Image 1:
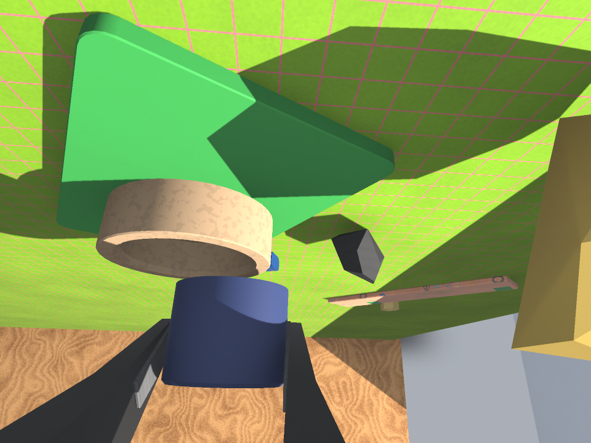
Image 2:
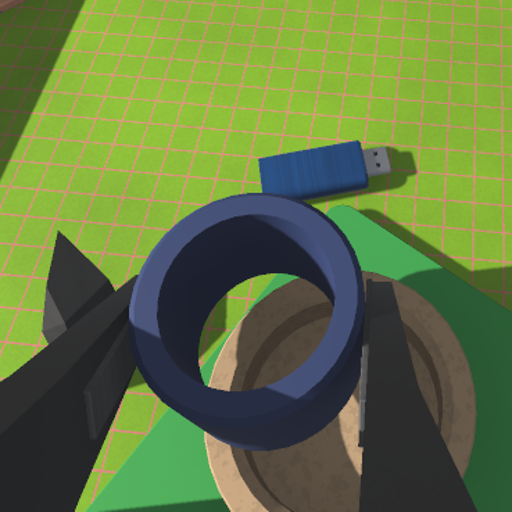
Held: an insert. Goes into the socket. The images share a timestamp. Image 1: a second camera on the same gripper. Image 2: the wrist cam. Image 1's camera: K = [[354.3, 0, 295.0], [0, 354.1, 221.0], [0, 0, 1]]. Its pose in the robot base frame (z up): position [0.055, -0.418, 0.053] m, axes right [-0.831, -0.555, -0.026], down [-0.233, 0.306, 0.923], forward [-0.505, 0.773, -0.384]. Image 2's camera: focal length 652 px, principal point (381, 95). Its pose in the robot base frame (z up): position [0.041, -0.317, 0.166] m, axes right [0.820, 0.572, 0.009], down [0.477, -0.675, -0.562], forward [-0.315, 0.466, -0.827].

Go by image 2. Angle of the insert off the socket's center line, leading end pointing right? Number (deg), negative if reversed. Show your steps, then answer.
Leading end at (270, 343)
30 mm back along its center line: (247, 297)
If it were straight, that would be at (247, 298)
The difference has a component of 0.4 px right
At about 6.05 px/mm, that's 0.4 / 6.05 = 0.1 mm
Its rear end leans asin(0.1 / 30) = 0° that way
So: 0
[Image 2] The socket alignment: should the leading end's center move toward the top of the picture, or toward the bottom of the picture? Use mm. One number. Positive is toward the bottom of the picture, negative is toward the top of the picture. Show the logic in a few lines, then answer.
Leading end at (270, 343), socket at (340, 400)
Gap along the axis ≈ 6.9 mm
Pushed straight in, it lands at (275, 351)
Its miss has a component of 49.2 px toward the top of the picture
Scale that way ≈ 5.14 px/mm
Offset = 49.2 / 5.14 = 9.6 mm
So: 9.6
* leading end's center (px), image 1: (233, 288)
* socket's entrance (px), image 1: (187, 261)
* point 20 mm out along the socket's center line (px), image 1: (178, 323)
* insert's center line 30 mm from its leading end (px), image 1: (224, 382)
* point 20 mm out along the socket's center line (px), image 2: (336, 380)
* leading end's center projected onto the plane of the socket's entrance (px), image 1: (235, 269)
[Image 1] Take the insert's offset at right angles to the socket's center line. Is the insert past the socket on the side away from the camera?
Yes
